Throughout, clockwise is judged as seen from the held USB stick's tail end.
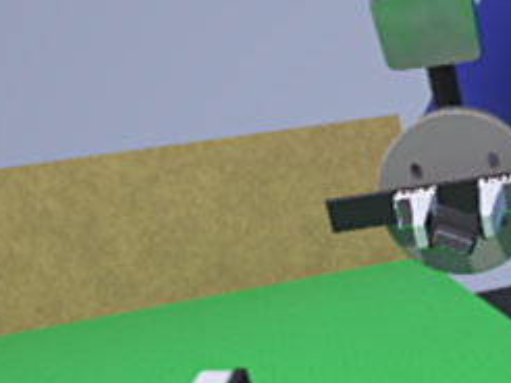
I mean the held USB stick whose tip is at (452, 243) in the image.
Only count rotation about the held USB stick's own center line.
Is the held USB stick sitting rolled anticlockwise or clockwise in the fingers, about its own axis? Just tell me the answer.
anticlockwise
